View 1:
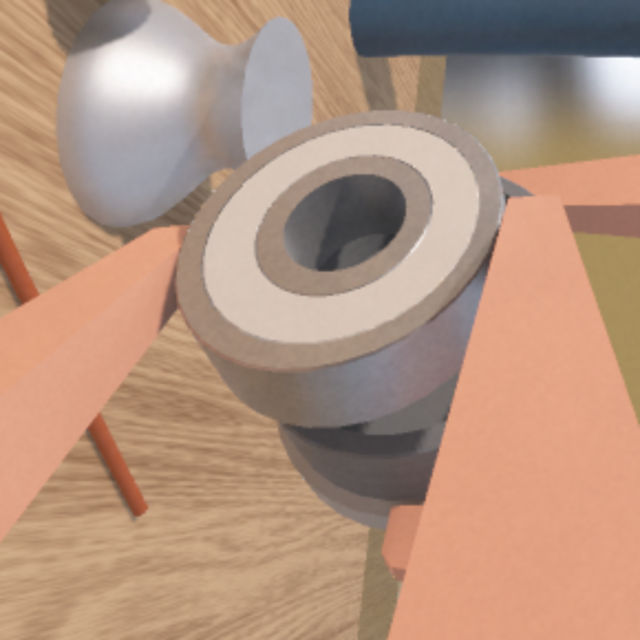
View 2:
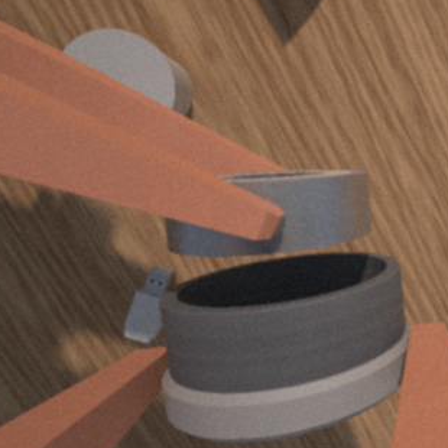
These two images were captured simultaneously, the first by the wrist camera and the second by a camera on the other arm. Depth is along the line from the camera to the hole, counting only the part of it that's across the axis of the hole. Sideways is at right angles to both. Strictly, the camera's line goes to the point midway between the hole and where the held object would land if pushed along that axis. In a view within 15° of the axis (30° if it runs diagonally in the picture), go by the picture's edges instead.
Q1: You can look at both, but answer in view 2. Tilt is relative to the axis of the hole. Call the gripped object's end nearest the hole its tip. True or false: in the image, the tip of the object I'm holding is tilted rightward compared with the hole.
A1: False
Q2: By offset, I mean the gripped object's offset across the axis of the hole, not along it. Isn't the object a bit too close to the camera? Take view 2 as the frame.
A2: No
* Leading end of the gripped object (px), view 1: (369, 279)
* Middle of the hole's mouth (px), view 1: (417, 290)
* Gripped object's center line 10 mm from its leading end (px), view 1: (352, 236)
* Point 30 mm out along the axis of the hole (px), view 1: (372, 165)
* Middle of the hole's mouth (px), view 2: (288, 276)
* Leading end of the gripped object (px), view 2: (276, 236)
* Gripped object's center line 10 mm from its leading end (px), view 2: (272, 192)
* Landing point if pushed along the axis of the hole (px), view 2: (280, 272)
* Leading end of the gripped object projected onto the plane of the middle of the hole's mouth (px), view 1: (381, 309)
